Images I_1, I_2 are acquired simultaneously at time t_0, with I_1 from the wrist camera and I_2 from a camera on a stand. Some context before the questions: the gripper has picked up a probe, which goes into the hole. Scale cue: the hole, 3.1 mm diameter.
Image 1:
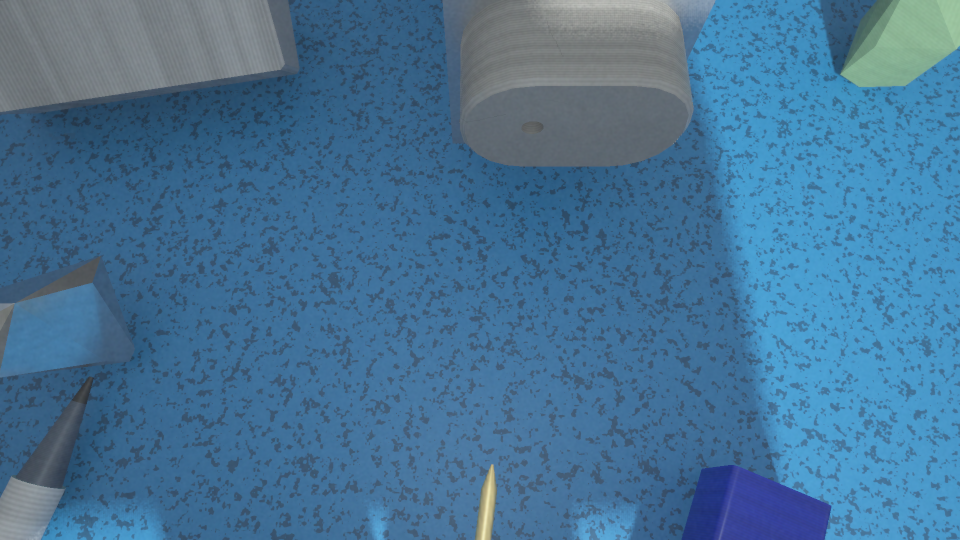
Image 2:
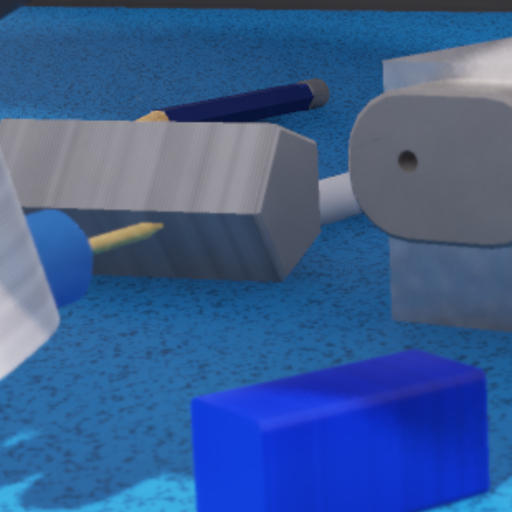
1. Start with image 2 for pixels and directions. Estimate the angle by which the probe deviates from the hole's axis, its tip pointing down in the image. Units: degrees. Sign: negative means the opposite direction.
-1
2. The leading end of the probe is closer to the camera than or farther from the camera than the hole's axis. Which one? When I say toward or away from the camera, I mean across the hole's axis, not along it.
Farther
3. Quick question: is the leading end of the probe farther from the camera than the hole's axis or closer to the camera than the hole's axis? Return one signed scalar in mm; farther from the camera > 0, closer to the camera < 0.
6.1
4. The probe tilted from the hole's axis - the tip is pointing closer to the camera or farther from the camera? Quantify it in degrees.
Closer, 8°
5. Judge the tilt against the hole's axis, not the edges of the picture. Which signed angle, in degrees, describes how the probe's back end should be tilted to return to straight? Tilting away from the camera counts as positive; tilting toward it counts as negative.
-8°
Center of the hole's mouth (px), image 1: [532, 127]
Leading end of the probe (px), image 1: [492, 464]
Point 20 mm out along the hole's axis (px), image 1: [537, 260]
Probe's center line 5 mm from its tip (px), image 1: [486, 509]
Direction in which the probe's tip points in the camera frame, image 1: [0.13, -0.95, 0.29]
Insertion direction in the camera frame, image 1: [0.00, -0.94, 0.34]
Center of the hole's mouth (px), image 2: [407, 161]
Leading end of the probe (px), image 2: [162, 225]
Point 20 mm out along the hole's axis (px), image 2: [325, 184]
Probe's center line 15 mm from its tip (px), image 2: [62, 255]
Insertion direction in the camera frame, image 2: [0.43, -0.14, 0.89]
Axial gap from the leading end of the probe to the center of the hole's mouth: 45.0 mm
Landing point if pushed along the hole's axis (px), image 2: [371, 167]
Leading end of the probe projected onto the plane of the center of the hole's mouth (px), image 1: [489, 132]
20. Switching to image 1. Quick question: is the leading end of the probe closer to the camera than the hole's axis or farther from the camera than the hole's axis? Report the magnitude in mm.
Farther, 0.8 mm
